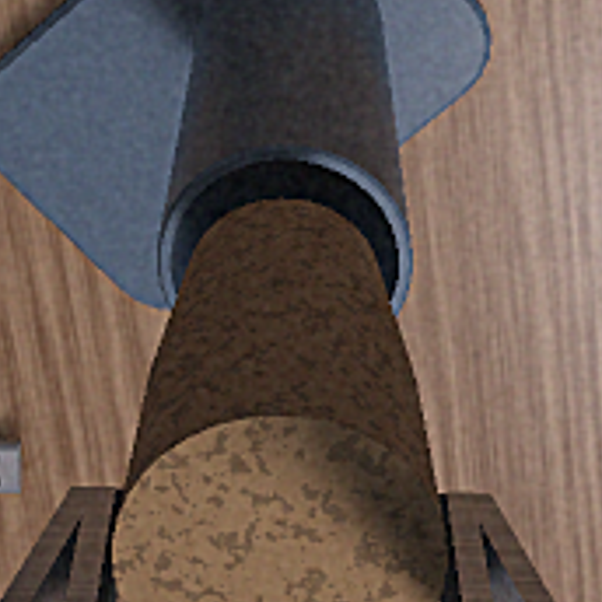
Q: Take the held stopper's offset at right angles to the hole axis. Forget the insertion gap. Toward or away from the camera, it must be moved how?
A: Away from the camera
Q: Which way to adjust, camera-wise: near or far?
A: Far.
